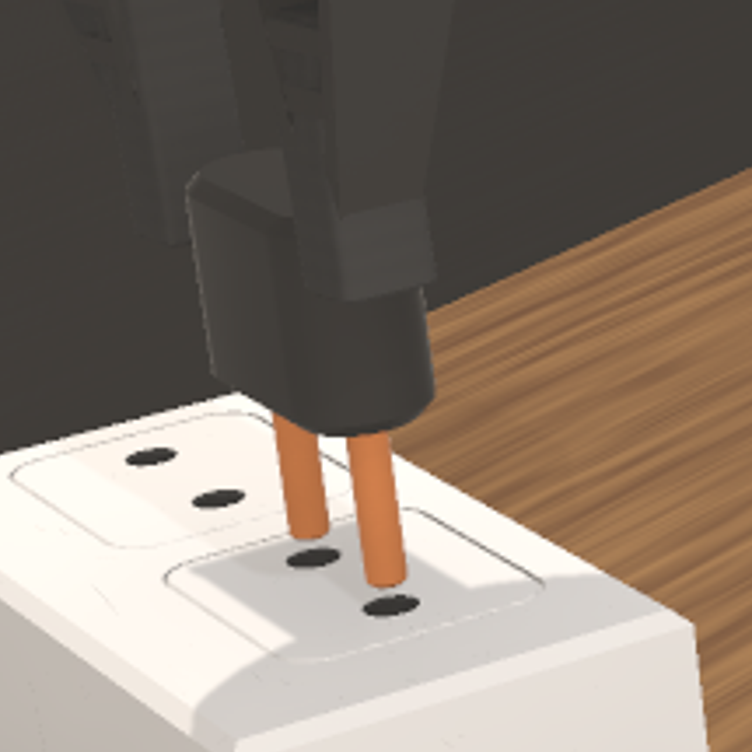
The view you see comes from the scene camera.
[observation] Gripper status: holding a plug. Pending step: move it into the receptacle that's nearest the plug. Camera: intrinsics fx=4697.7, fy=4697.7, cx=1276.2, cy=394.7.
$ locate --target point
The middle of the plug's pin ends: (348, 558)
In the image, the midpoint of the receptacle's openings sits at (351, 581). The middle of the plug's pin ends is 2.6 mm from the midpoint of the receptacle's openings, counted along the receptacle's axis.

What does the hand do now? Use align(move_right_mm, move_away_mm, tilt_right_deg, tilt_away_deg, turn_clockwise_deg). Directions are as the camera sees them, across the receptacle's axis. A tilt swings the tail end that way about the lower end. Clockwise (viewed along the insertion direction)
align(0.0, 0.0, 0, 0, 0)
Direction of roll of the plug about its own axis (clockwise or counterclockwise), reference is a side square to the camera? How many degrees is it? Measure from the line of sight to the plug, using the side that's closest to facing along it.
Counterclockwise, 22°
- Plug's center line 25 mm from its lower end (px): (316, 334)
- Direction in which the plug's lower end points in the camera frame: [0.07, 0.94, 0.33]
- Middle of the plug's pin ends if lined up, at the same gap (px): (348, 558)
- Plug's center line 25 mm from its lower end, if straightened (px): (316, 334)
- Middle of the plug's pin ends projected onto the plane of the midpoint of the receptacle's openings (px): (351, 581)
